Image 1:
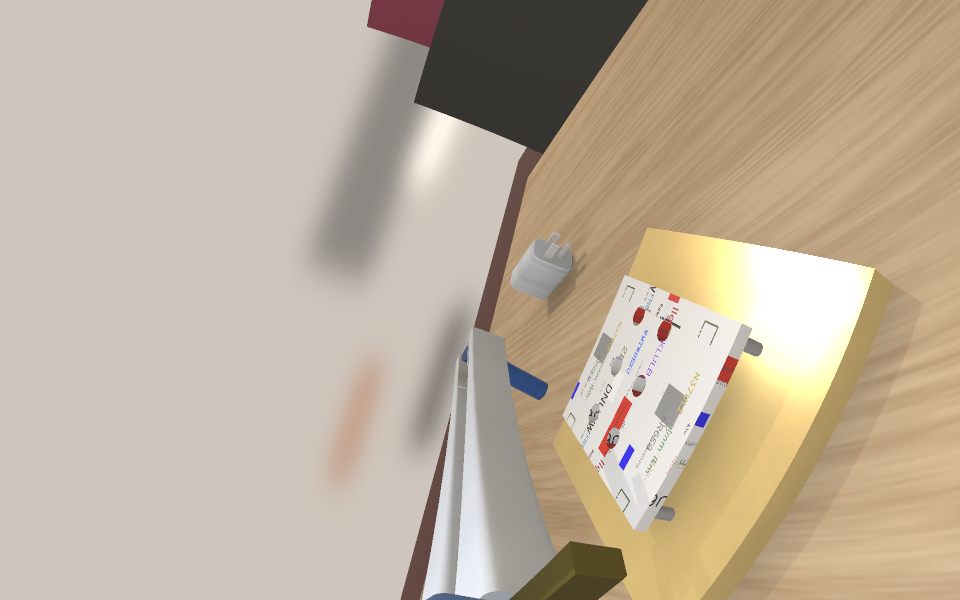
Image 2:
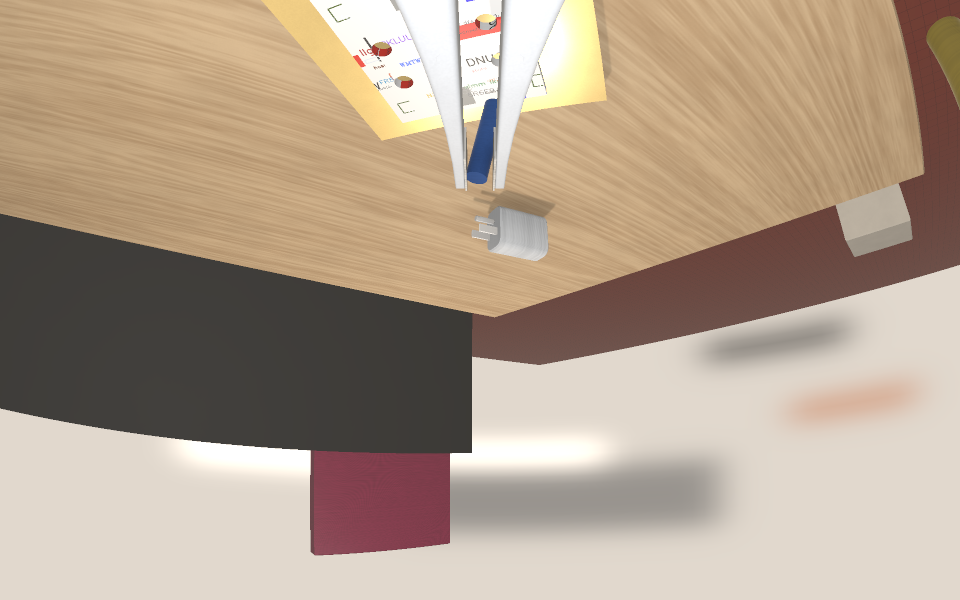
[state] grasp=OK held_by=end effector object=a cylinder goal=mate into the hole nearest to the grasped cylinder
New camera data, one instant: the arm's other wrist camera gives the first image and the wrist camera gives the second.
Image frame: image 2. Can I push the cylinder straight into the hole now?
Not yet. Tilt the cylinder's back end 11 degrees right, pivoting on its tip. Shift the cylinder 3.4 mm right and 0.7 mm away from the camera. Then guide it straight in.
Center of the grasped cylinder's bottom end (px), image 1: (541, 391)
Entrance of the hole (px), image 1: (593, 413)
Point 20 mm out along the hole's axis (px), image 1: (554, 401)
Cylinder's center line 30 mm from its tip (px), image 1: (482, 359)
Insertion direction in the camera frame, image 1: [0.93, 0.34, 0.17]
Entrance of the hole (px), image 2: (501, 60)
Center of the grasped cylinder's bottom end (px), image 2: (494, 105)
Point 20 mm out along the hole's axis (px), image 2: (502, 92)
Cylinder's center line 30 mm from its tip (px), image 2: (480, 162)
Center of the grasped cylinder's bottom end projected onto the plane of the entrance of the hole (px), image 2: (493, 59)
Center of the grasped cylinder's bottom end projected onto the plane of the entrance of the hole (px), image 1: (598, 408)
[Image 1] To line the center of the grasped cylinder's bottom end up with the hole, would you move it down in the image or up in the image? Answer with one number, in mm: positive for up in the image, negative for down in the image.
-2.5
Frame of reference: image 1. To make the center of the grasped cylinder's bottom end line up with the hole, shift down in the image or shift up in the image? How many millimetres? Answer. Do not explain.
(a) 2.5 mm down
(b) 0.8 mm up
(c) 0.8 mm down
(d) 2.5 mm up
a
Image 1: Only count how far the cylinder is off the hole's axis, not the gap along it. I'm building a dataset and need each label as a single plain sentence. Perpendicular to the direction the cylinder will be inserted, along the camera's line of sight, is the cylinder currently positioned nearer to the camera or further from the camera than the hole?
It is positioned nearer to the camera.
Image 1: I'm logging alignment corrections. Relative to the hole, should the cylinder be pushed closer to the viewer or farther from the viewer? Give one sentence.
It should be pushed farther from the viewer.
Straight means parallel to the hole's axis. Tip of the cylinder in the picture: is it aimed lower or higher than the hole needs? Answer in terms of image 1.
lower
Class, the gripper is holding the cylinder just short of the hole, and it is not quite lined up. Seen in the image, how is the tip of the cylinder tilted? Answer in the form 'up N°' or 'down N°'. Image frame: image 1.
down 9°
